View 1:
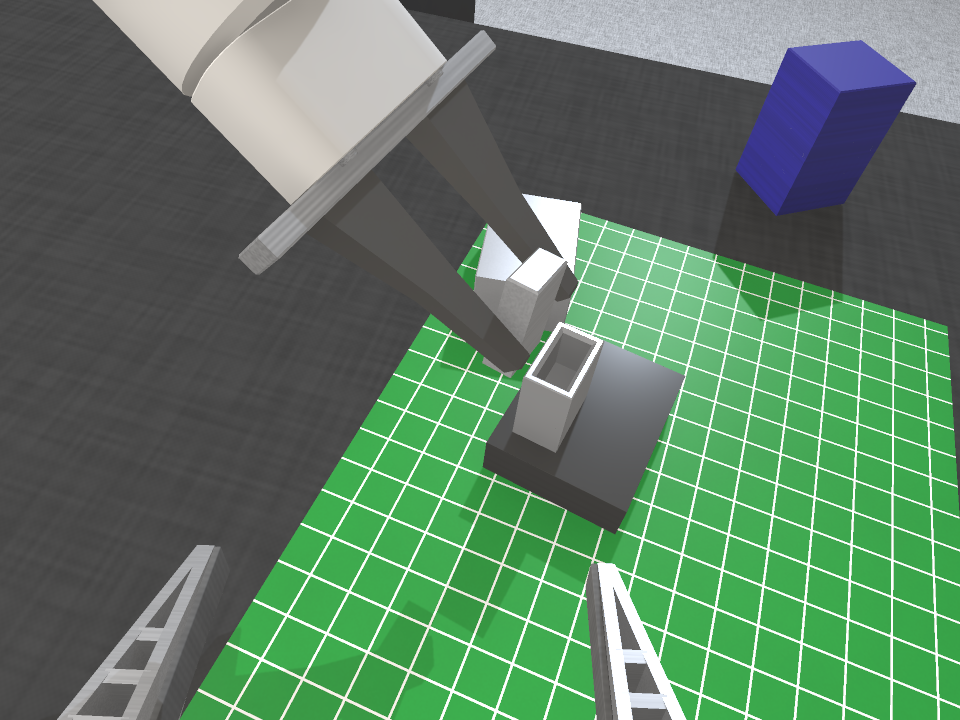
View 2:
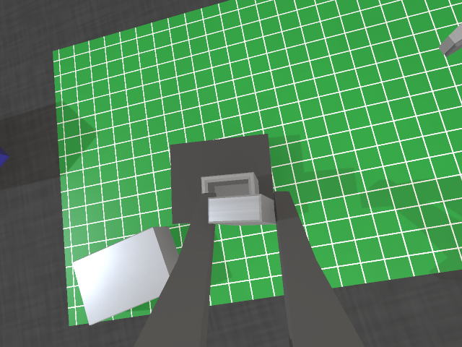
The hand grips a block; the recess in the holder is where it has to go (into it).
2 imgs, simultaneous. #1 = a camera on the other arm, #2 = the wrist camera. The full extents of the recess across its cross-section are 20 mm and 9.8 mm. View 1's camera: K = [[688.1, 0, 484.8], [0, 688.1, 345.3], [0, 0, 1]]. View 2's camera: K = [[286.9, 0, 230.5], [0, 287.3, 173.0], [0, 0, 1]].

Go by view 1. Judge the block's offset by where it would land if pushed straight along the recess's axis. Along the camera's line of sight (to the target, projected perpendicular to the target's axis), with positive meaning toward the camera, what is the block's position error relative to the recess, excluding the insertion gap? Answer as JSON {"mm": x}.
{"mm": 10}
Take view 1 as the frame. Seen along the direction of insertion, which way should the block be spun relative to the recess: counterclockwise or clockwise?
It should be spun counterclockwise.
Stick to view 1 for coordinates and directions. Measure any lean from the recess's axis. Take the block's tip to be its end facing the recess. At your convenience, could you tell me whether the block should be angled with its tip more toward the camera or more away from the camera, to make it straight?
Away
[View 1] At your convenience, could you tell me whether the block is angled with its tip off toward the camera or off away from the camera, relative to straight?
Toward
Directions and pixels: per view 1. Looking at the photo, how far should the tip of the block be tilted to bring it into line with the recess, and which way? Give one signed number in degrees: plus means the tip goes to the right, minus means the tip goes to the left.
5.6°
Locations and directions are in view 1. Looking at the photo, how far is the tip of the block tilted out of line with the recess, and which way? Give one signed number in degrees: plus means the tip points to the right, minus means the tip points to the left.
-5.6°
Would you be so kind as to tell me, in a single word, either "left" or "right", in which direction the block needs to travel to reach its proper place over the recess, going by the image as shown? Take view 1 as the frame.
right
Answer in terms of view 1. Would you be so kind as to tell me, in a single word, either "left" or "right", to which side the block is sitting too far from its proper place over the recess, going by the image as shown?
left
